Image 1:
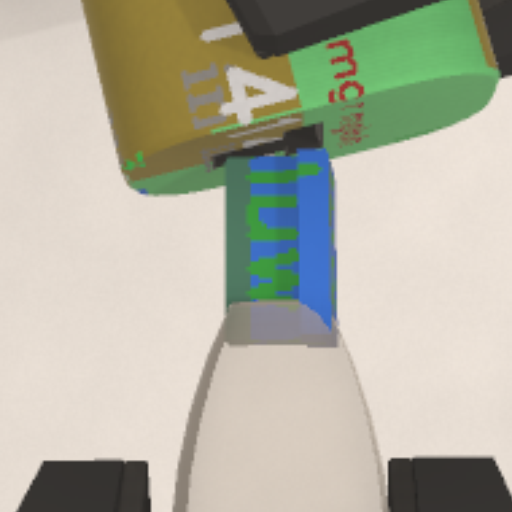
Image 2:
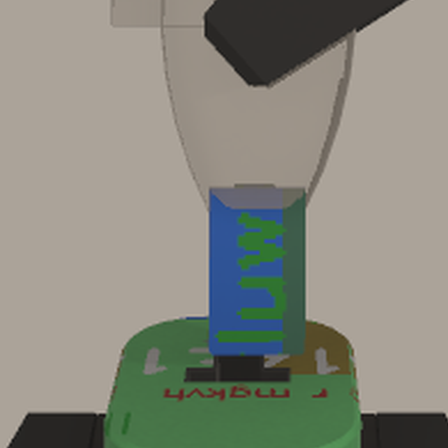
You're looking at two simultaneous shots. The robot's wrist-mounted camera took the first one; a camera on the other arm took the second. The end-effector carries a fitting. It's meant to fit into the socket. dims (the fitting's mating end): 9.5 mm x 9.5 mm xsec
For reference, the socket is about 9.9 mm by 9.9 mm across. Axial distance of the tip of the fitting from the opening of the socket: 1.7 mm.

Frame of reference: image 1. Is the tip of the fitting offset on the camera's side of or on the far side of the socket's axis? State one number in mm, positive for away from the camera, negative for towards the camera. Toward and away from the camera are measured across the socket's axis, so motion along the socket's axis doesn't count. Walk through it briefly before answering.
Image 1: tip at (279, 161), socket at (268, 148)
Image 2: tip at (254, 348), socket at (238, 361)
Let g be the gap along the axis, d the offset away from image 1's camera, and s the offset to the right in image 1
s ≈ 0.7 mm
In image 1 it looks 1.4 mm out along the axis: 0.98 g + 0.21 d = 1.4
In image 2 it looks 1.6 mm across the axis (right is positive): -1.0 d = 1.6
Solving: g = 1.8 mm, d = -1.6 mm
Final answer: -1.6
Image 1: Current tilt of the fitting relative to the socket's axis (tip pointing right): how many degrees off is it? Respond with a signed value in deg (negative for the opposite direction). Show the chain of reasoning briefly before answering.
Tip at (279, 161)
30 mm back along its center line: (283, 499)
If it were straight, that would be at (363, 489)
The difference has a component of 80.9 px left
At about 11.53 px/mm, that's 80.9 / 11.53 = 7.0 mm
Its rear end leans asin(7.0 / 30) = 13° that way, so its tip points right
Final answer: 13
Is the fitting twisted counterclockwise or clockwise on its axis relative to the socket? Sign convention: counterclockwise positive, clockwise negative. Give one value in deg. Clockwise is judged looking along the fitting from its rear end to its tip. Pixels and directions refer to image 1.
4
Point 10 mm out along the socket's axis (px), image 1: (294, 253)
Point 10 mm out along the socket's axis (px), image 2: (238, 268)
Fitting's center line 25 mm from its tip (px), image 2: (256, 101)
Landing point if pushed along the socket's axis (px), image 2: (254, 364)
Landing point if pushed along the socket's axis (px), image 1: (274, 142)
